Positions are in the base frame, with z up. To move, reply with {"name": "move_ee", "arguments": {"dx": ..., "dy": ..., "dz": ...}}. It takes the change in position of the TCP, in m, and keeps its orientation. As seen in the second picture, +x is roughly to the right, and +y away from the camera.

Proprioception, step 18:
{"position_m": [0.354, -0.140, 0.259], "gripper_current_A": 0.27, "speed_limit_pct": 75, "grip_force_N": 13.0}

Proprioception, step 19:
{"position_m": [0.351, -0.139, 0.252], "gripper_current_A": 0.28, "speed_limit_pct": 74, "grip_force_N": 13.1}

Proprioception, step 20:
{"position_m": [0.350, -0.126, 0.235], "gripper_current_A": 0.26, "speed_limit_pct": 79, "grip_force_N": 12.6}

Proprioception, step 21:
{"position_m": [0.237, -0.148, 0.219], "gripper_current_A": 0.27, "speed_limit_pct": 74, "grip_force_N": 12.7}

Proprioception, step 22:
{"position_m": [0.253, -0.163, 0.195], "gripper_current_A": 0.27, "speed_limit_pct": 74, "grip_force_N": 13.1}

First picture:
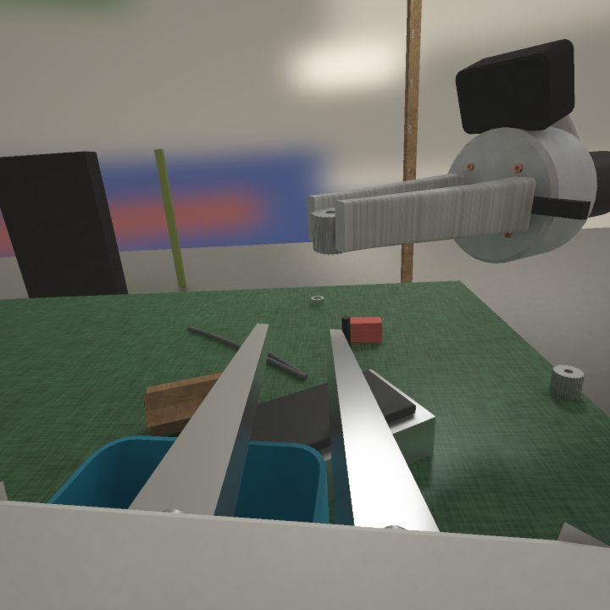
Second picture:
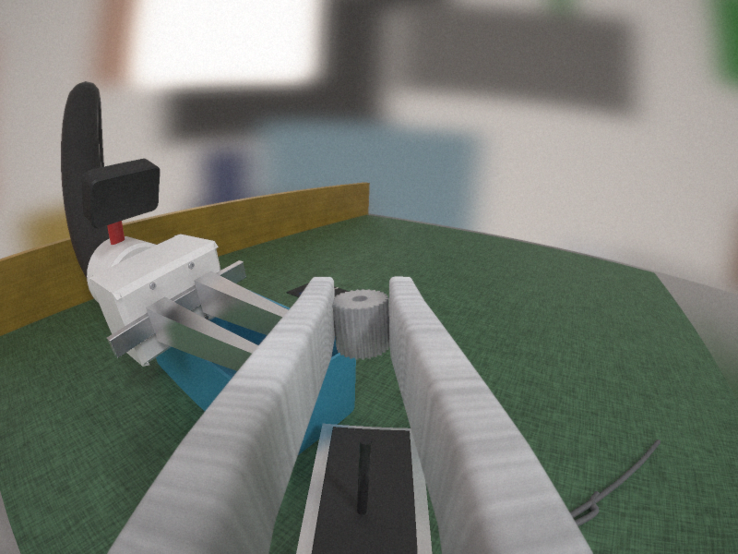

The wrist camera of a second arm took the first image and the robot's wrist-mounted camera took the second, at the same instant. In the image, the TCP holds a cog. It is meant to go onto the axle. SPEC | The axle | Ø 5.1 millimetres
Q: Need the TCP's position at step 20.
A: [0.350, -0.126, 0.235]
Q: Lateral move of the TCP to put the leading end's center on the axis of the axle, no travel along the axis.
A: {"name": "move_ee", "arguments": {"dx": 0.002, "dy": -0.009, "dz": 0.000}}
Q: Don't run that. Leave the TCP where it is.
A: {"name": "move_ee", "arguments": {"dx": 0.000, "dy": 0.000, "dz": 0.000}}
